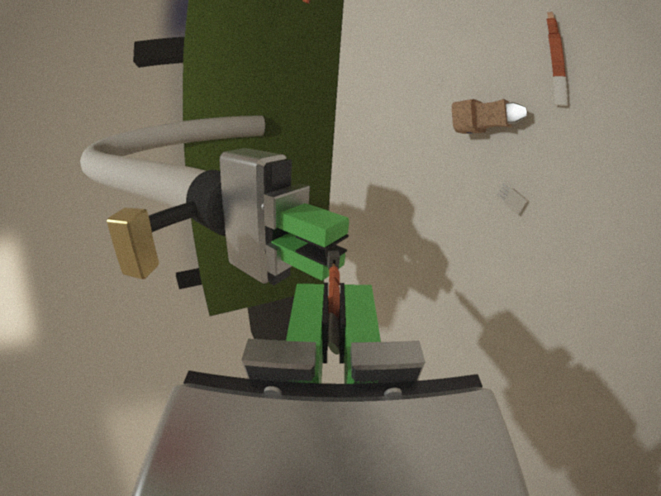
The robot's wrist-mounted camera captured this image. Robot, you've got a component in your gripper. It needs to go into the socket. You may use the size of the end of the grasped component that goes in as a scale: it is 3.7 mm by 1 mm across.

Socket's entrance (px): (334, 263)
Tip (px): (334, 266)
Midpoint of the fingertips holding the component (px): (334, 303)
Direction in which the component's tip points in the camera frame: [0.02, -0.49, 0.87]
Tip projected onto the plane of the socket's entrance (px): (333, 261)
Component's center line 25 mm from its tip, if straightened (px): (341, 294)
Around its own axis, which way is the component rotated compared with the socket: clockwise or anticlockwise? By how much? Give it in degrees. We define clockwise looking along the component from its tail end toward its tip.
Can't tell exactly from this view: somewhere between 1° clockwise and 42° anticlockwise. A closer look or another angle would help.
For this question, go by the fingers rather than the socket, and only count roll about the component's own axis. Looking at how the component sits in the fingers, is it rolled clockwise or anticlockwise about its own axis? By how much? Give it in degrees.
Unclear from this view: probably between 2° anticlockwise and 45° anticlockwise. A closer look or another angle would help.
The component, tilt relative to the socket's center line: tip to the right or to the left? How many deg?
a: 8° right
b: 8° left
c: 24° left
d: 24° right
a
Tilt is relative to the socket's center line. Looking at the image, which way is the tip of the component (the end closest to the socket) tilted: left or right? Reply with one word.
right
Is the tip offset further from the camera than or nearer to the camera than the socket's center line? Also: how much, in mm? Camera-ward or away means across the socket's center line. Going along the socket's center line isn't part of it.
1 mm nearer
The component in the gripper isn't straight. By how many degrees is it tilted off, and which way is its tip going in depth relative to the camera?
2°, tip away from the camera
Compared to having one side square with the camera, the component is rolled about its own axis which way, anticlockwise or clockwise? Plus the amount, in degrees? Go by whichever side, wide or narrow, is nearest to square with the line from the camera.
Hard to tell from this view: probably between 4° anticlockwise and 47° anticlockwise. I'd look again from closer, or from another side.
